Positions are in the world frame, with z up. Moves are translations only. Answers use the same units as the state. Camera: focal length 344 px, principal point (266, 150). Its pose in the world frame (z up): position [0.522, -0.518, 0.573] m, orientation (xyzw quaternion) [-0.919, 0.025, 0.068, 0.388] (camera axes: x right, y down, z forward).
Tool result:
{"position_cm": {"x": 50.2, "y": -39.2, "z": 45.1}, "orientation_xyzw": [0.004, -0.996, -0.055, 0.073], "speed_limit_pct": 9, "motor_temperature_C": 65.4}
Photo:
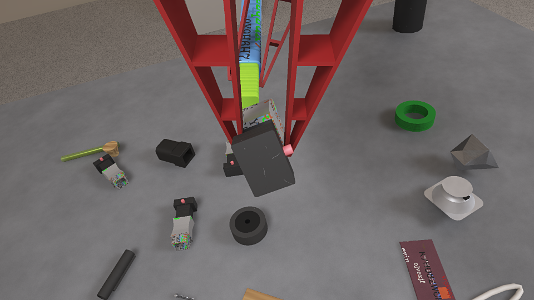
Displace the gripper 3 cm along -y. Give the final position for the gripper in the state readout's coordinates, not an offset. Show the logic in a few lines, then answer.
Now at {"x": 50.2, "y": -39.2, "z": 45.1}
Move by {"x": 0.0, "y": -3.0, "z": 0.0}
x: 50.2 + 0.0 = 50.2
y: -39.2 - 3.0 = -42.2
z: 45.1 + 0.0 = 45.1
Answer: {"x": 50.2, "y": -42.2, "z": 45.1}
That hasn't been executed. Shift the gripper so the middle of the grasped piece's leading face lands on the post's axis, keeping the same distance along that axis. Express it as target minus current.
{"x": -0.9, "y": 0.0, "z": 0.1}
